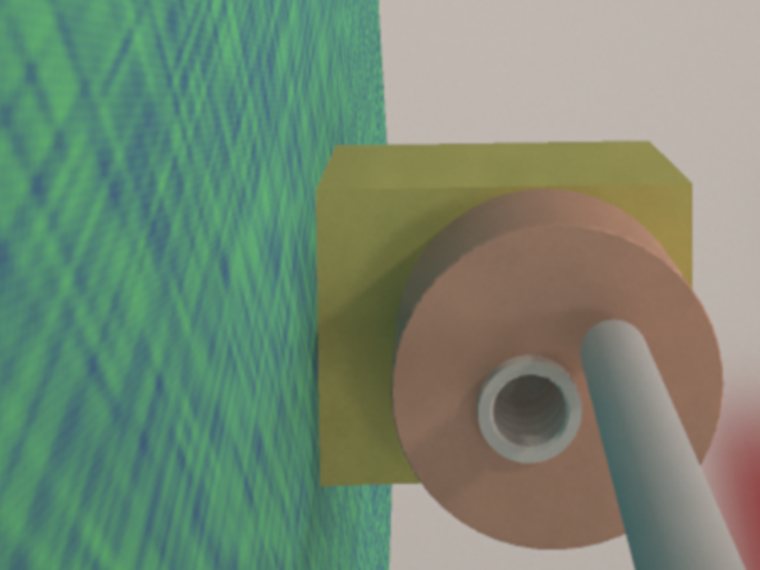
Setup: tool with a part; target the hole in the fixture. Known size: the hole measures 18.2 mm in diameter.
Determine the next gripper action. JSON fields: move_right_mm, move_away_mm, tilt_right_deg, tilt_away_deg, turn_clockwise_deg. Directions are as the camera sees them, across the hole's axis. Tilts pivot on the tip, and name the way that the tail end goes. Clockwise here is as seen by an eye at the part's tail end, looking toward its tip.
{"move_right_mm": -23.5, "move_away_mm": 11.3, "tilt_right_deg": 3, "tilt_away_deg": 3, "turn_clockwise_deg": 0}
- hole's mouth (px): [530, 412]
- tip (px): [613, 353]
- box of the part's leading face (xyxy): [580, 320, 647, 386]
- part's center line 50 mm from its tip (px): [663, 498]
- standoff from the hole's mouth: 5.8 mm
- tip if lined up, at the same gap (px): [533, 427]
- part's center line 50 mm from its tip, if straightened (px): [680, 509]
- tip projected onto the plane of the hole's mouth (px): [608, 340]
